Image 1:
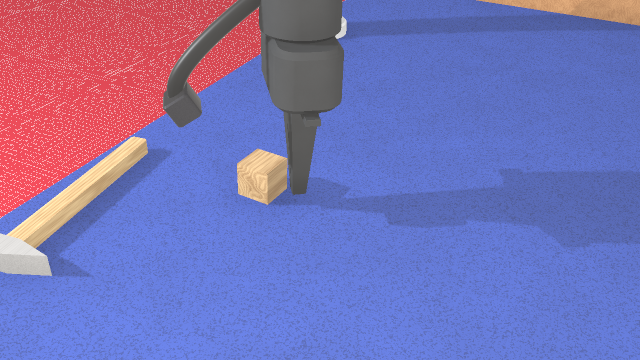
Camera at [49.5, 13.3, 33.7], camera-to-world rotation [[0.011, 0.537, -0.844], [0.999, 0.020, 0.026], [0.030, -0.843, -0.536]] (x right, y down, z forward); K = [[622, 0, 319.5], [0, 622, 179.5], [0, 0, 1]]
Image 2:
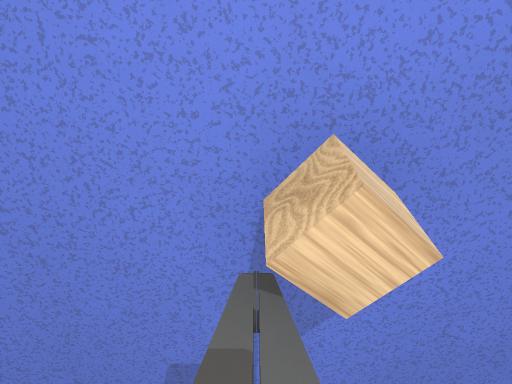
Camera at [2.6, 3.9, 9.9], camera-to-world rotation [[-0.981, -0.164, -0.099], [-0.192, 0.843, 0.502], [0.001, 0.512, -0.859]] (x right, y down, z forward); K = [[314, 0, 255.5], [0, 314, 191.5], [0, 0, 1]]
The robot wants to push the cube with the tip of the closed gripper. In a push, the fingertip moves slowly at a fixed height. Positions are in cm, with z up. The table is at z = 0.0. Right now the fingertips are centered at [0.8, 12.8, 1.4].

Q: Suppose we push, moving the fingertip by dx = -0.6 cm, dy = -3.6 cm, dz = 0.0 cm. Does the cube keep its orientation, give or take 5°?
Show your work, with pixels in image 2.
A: The push goes from [256, 282] to [295, 206].
In image 2, it goes mostly up.
The center of mass is at [339, 224]. Projected to the push's height, it's at [337, 218].
The push's line passes left of the center of mass.
Pushing up, left of the center of mass, turns it clockwise.
Answer: No
